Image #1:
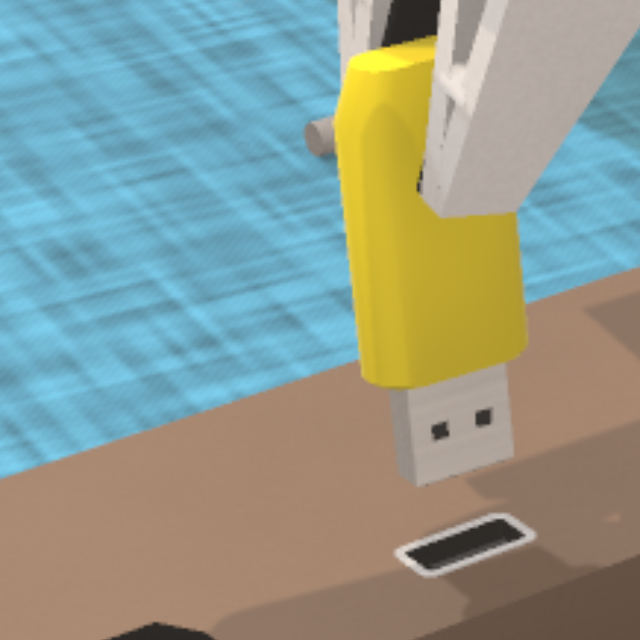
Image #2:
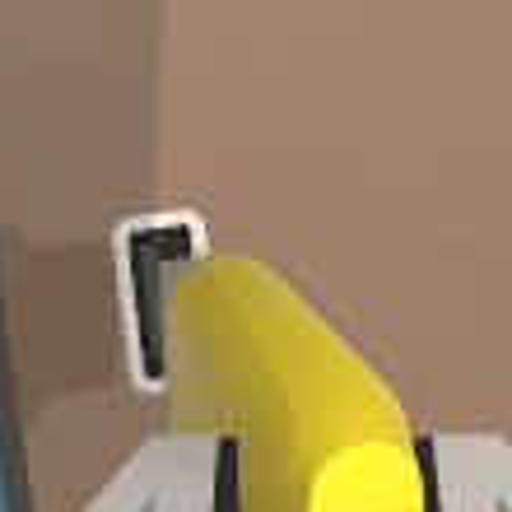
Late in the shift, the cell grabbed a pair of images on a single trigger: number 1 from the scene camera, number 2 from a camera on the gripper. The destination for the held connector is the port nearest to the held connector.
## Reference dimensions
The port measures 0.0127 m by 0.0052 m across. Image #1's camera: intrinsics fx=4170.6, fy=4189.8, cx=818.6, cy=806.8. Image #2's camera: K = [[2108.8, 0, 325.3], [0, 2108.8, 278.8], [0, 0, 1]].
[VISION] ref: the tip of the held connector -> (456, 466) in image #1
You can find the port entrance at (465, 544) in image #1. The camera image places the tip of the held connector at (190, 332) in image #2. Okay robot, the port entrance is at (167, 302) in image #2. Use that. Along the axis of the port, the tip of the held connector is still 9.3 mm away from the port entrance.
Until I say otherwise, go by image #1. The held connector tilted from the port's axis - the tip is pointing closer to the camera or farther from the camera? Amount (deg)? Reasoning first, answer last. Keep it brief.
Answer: Tip at (456, 466)
30 mm back along its center line: (429, 201)
If it were straight, that would be at (446, 209)
The difference has a component of 10.3 px farther from the camera
At about 4.24 px/mm, that's 10.3 / 4.24 = 2.4 mm
Its back end leans asin(2.4 / 30) = 5° that way, so its tip points closer to the camera
=> closer, 5°
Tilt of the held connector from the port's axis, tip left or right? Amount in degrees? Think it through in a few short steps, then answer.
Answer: Tip at (456, 466)
30 mm back along its center line: (429, 201)
If it were straight, that would be at (446, 209)
The difference has a component of 16.3 px left
At about 9.75 px/mm, that's 16.3 / 9.75 = 1.7 mm
Its back end leans asin(1.7 / 30) = 3° that way, so its tip points right
=> right, 3°
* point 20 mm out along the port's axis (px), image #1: (459, 379)
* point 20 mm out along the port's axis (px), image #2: (198, 382)
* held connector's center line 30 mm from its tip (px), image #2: (293, 465)
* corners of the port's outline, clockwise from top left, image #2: (125, 232), (189, 222), (207, 371), (144, 381)
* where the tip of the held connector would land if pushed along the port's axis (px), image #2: (176, 298)
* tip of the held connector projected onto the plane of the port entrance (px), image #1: (459, 542)
